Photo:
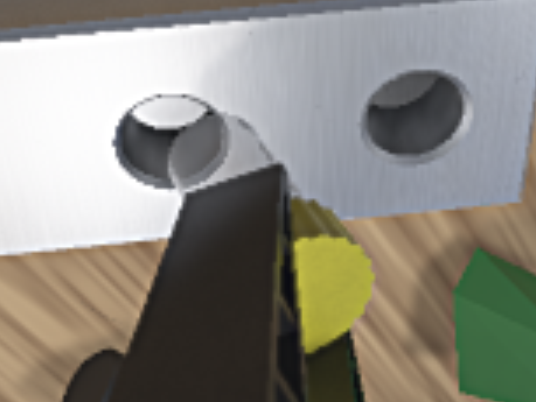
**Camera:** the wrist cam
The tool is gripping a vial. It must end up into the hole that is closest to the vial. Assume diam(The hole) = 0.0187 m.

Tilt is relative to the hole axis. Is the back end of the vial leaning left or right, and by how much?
Right, 14°
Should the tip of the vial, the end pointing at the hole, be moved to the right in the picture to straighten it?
Yes
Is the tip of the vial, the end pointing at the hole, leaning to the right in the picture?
No
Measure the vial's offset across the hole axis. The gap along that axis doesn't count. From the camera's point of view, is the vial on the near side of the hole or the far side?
The near side.
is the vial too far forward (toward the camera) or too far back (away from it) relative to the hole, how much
too far forward, 2.9 mm
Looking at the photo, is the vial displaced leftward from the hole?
No
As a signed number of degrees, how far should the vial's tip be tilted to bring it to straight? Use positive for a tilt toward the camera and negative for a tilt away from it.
+5°
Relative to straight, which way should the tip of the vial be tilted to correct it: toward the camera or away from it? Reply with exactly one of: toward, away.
toward
